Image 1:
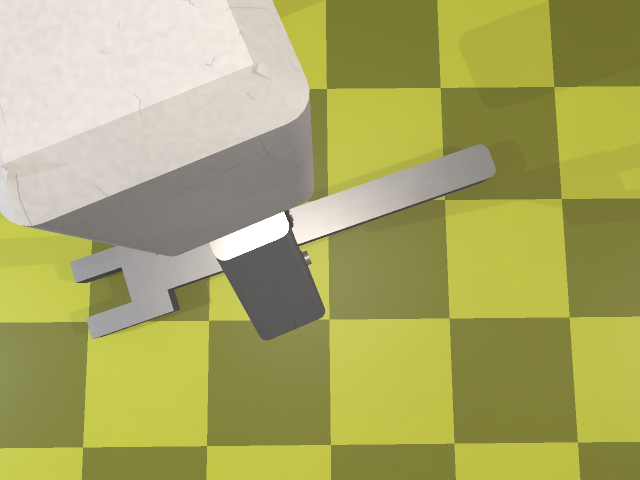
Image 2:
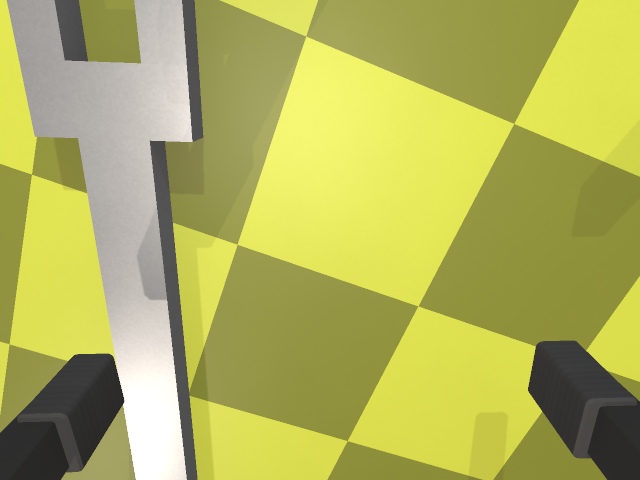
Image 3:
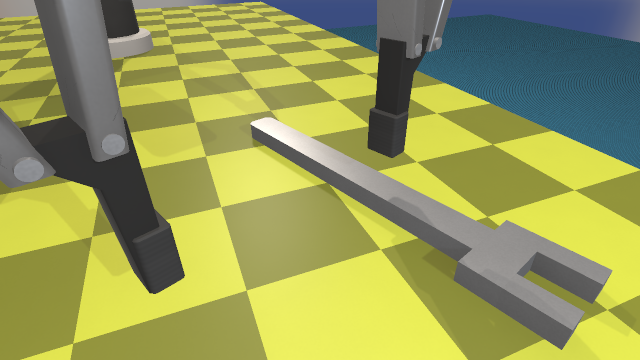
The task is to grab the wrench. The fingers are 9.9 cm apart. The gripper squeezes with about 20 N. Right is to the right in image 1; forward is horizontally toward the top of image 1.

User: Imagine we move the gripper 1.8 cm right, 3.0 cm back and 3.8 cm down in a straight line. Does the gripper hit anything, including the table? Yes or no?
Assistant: Yes
